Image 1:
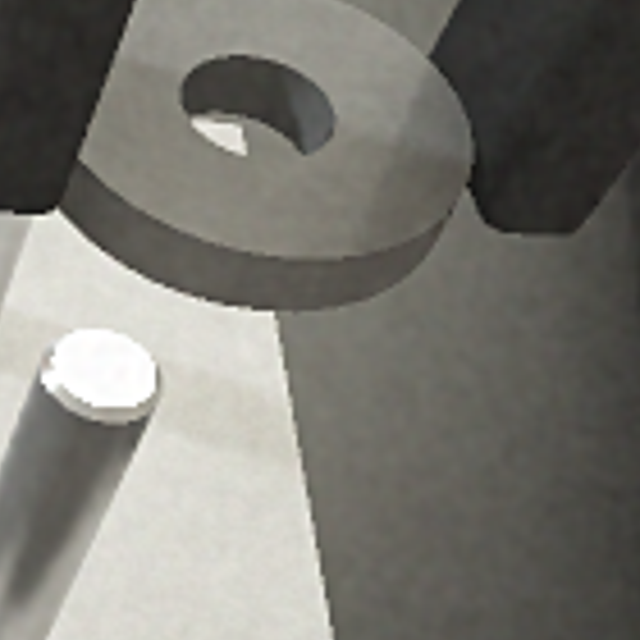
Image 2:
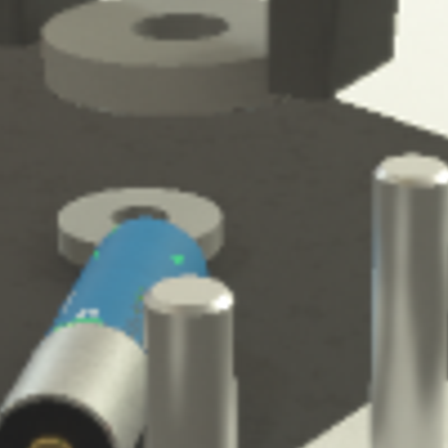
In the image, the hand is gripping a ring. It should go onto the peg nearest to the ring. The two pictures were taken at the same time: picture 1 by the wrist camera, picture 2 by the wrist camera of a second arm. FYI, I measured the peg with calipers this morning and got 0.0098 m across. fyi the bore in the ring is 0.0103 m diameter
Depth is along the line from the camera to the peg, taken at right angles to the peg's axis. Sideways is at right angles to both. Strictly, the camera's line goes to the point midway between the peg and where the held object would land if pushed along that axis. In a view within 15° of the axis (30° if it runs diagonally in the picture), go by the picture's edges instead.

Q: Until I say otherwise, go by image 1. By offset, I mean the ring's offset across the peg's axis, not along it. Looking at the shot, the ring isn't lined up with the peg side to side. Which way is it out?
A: Right
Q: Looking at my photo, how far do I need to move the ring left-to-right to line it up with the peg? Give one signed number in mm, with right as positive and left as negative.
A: -2.5 mm
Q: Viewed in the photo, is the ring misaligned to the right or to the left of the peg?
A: Right
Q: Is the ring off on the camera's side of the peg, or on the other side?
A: the camera's side
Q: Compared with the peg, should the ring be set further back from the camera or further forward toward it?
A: Further back
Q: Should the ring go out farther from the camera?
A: Yes
